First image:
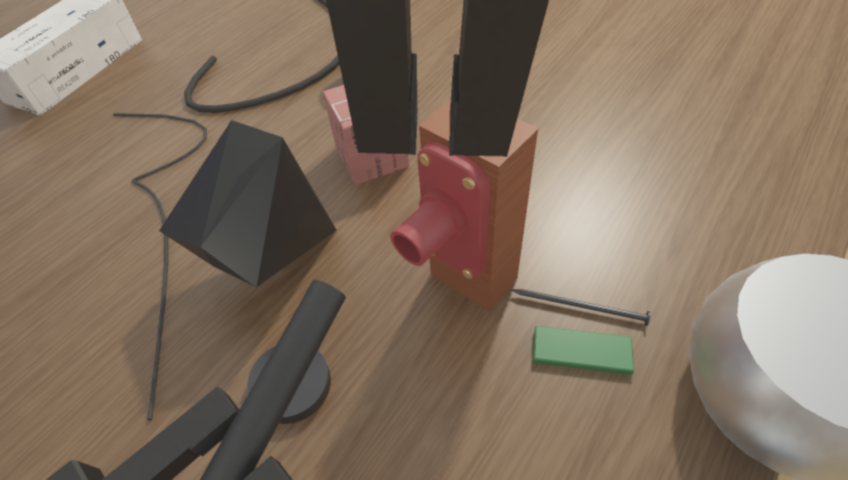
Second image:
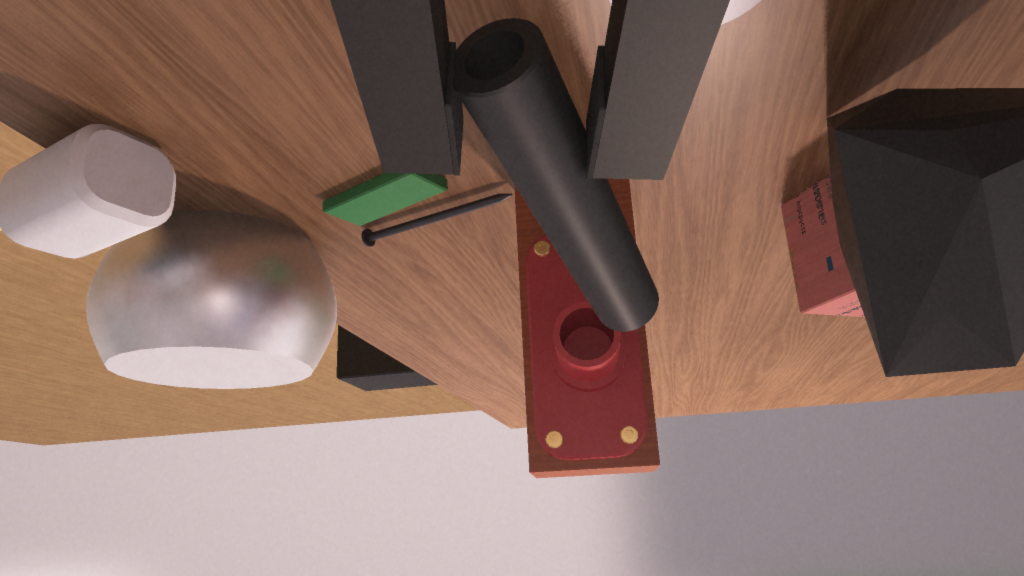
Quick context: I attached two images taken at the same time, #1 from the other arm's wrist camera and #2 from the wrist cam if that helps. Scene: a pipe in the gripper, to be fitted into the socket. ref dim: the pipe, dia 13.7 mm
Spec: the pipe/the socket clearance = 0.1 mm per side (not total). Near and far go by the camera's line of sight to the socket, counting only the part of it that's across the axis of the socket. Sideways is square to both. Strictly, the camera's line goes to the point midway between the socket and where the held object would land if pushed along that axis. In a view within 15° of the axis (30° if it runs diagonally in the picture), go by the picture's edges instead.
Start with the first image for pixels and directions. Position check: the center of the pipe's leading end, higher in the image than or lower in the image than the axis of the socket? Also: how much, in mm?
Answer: Higher, 8.9 mm
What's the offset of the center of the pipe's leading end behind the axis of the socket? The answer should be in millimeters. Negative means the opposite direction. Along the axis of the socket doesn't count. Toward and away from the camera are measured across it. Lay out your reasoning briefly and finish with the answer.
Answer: The first image: tip at (329, 289), socket at (406, 249)
The second image: tip at (626, 302), socket at (586, 333)
Let g be the gap along the axis, d the offset away from the first image's camera, and s the offset downward in the first image
s ≈ -8.9 mm
In the first image it looks 30.6 mm out along the axis: 0.91 g + 0.42 d + 0.01 s = 30.6
In the second image it looks 6.1 mm out along the axis: 0.25 g + 0.84 d + 0.49 s = 6.1
Solving: g = 32.4 mm, d = 2.8 mm
=> 2.8
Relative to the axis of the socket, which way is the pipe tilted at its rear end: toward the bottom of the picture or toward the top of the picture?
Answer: Down
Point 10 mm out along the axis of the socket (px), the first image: (389, 265)
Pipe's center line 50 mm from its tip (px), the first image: (257, 420)
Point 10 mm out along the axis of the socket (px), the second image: (585, 323)
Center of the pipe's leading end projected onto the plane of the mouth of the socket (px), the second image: (622, 339)
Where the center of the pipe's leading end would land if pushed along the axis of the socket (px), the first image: (389, 234)
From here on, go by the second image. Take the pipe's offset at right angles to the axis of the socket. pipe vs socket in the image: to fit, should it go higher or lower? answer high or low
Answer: high
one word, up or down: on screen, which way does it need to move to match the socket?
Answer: up
